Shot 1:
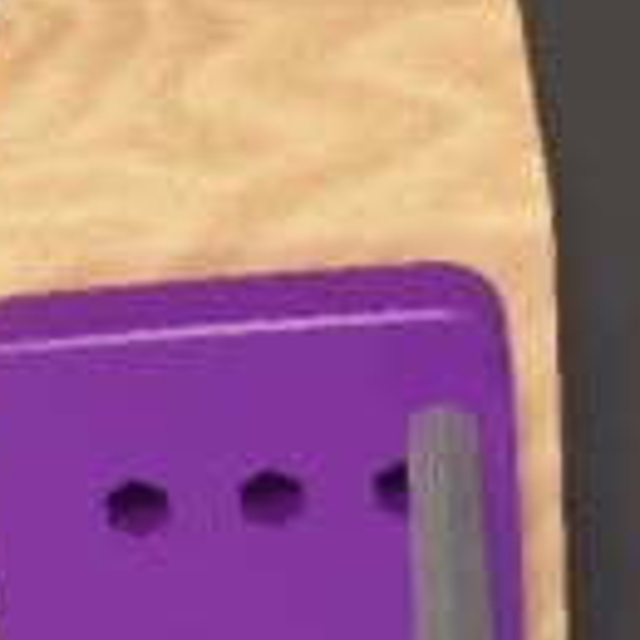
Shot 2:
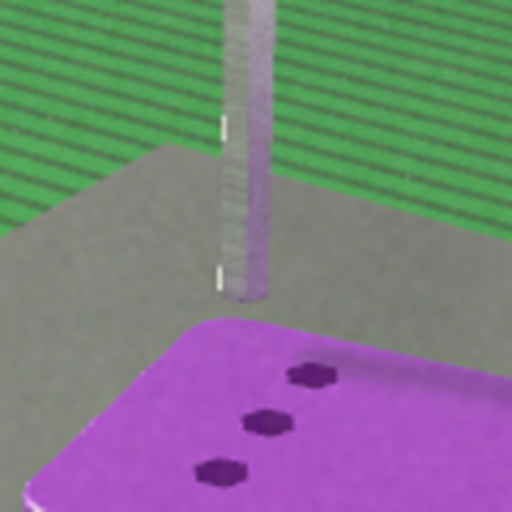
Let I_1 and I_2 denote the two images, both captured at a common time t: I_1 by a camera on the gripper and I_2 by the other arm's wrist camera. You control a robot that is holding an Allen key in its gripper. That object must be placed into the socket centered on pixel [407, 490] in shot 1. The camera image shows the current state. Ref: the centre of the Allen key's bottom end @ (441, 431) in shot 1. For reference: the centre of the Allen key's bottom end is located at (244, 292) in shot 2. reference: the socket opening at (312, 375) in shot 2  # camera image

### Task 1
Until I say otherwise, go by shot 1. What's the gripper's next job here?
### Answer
Turn the Allen key 4.5 degrees counterclockwise, as seen from its rear end. Move the Allen key 3 mm left and 11 mm farther from the camera. Then slide it straight in.
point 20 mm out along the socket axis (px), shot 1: (411, 617)
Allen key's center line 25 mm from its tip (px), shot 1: (450, 598)
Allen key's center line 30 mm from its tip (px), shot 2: (248, 61)
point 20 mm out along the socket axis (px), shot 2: (317, 224)
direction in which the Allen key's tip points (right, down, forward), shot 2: [0.01, 0.88, 0.47]
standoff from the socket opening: 7 mm
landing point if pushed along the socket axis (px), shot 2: (243, 344)
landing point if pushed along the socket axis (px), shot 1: (439, 390)
